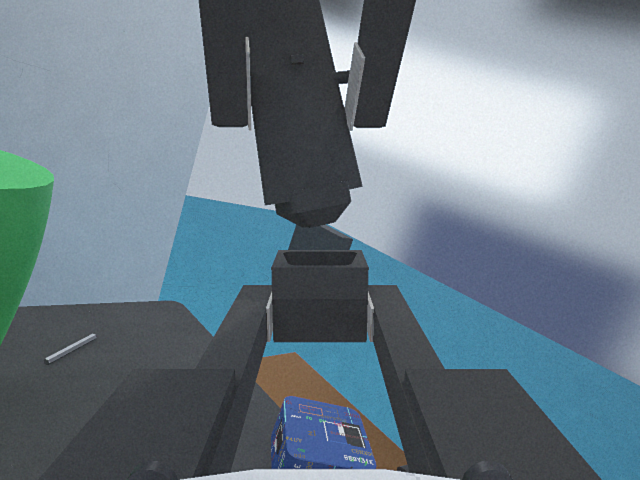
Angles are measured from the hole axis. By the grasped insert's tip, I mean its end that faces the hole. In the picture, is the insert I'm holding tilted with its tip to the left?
No
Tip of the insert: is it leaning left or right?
Right.
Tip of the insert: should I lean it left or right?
Left.
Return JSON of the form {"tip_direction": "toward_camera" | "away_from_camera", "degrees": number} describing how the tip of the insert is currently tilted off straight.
{"tip_direction": "toward_camera", "degrees": 4}
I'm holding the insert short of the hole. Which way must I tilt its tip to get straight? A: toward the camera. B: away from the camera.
B
